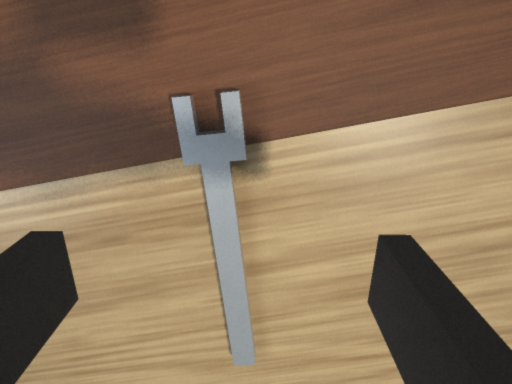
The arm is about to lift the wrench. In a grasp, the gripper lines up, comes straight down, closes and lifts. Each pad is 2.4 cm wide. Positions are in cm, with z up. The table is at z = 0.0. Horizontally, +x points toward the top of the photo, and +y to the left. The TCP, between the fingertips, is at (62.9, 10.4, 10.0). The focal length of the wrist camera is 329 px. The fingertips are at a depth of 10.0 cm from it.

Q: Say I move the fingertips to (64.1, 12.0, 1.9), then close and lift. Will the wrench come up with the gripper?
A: No.

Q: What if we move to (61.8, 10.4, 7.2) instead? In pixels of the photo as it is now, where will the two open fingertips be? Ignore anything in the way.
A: (116, 245) and (344, 248)

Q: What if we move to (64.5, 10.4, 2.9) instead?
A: (143, 151) and (328, 153)

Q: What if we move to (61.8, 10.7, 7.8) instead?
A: (101, 253) and (338, 256)

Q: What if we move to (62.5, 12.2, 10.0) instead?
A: (19, 273) and (311, 276)
